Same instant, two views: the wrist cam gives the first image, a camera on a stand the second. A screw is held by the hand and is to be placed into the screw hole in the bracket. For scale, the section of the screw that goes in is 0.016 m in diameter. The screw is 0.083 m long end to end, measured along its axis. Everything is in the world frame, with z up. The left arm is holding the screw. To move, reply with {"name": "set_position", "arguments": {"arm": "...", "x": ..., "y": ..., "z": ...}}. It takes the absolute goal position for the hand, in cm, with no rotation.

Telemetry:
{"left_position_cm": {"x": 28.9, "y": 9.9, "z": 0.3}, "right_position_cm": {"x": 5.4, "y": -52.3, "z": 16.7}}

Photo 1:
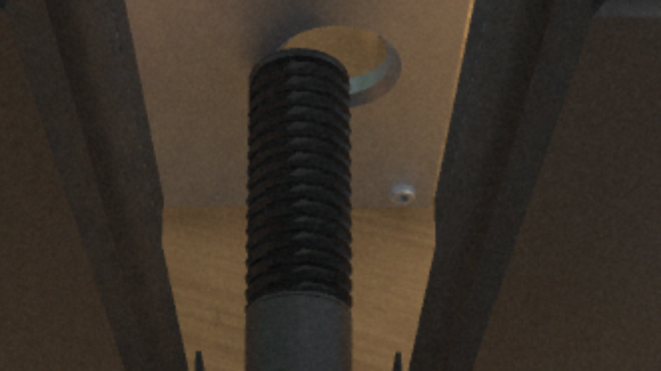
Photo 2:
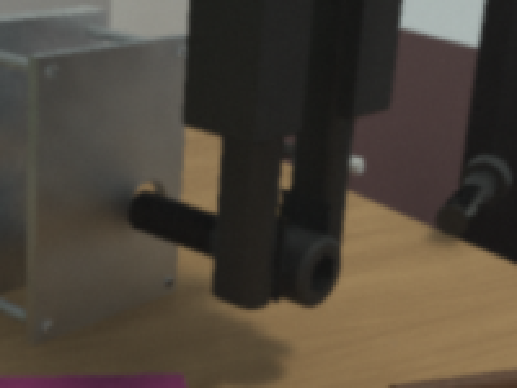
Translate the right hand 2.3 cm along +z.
{"name": "set_position", "arguments": {"arm": "right", "x": 5.4, "y": -52.3, "z": 19.0}}
